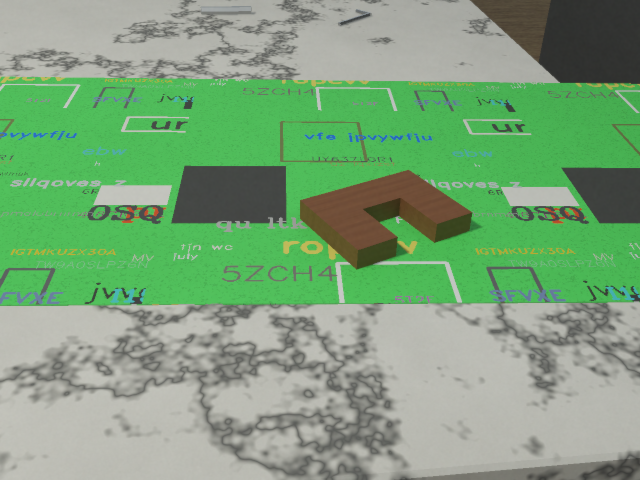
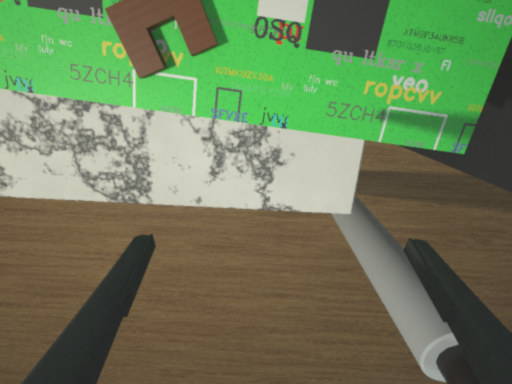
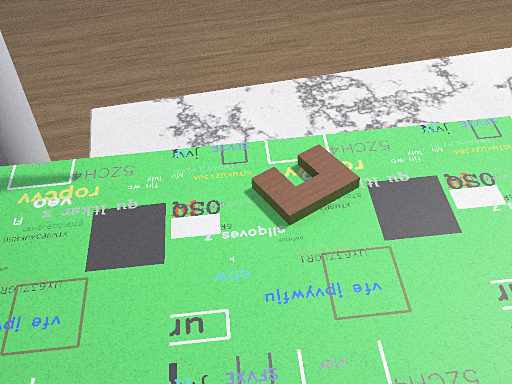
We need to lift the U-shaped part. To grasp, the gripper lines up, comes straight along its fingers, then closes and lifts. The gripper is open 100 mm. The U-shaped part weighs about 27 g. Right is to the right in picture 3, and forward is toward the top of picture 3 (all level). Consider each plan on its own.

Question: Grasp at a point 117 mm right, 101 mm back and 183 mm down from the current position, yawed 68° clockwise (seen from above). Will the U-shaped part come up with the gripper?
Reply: Yes

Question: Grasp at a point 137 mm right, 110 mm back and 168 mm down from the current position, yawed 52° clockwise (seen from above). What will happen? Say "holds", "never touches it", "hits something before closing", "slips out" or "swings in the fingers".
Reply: never touches it
